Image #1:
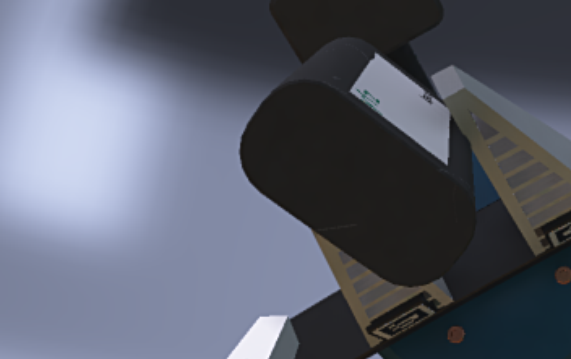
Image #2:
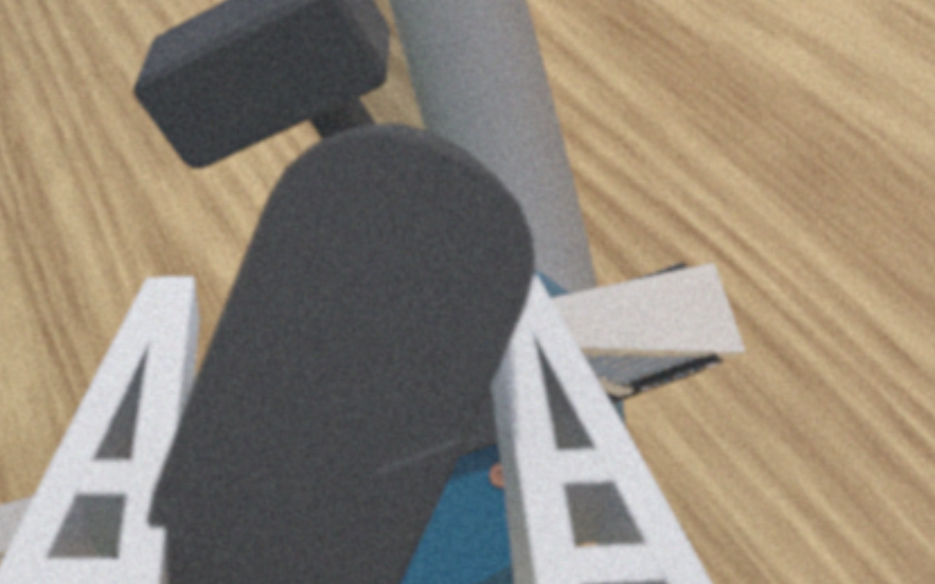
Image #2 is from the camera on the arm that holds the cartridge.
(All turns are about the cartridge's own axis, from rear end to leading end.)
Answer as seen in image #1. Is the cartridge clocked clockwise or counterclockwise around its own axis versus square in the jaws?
counterclockwise
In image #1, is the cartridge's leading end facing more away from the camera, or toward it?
toward
